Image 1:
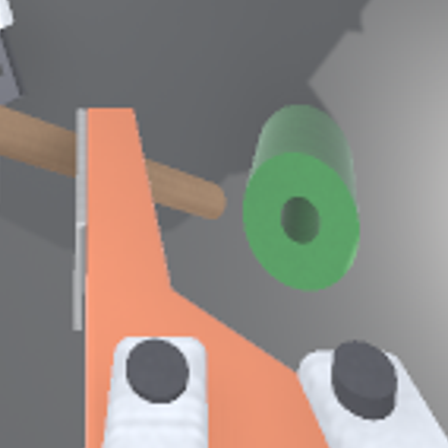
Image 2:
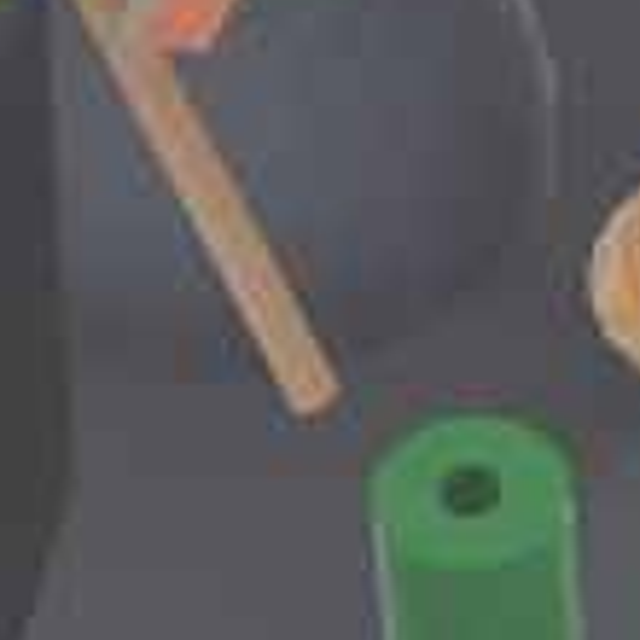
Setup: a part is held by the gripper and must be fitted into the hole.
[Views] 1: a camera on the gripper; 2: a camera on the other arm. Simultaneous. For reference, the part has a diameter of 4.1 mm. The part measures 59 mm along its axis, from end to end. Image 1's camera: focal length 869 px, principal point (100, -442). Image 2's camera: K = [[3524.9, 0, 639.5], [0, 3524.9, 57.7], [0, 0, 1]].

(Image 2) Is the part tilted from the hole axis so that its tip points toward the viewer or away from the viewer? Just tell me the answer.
Toward
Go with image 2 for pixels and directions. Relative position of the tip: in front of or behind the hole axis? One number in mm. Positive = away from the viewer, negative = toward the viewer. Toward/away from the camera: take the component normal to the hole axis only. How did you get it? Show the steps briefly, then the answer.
Image 2: tip at (316, 398), hole at (470, 490)
Image 1: tip at (212, 201), hole at (300, 220)
Let g be the gap along the axis, d the offset away from image 2's camera, and s the offset to the right in image 2
s ≈ -11.7 mm
In image 2 it looks 8.5 mm out along the axis: 0.67 g + 0.74 d + 0.02 s = 8.5
In image 1 it looks 0.6 mm out along the axis: 0.28 g - 0.95 d - 0.11 s = 0.6
Solving: g = 9.2 mm, d = 3.4 mm
Final answer: +3.4
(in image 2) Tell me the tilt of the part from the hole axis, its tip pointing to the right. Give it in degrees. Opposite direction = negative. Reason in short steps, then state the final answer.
Tip at (316, 398)
30 mm back along its center line: (152, 88)
If it were straight, that would be at (283, 126)
The difference has a component of 130.9 px to the left
At about 13.08 px/mm, that's 130.9 / 13.08 = 10.0 mm
Its back end leans asin(10.0 / 30) = 19° that way, so its tip points to the right
Final answer: +19
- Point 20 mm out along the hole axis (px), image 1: (296, 275)
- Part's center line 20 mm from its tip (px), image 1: (142, 177)
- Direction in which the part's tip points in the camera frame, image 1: [0.52, 0.60, 0.61]
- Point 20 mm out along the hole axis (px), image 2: (456, 320)
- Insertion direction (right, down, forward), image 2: [0.02, 0.75, 0.66]
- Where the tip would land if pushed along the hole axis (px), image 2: (326, 475)
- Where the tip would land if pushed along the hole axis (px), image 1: (219, 181)
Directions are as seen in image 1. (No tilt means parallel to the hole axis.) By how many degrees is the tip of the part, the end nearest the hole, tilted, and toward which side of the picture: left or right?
24° to the right
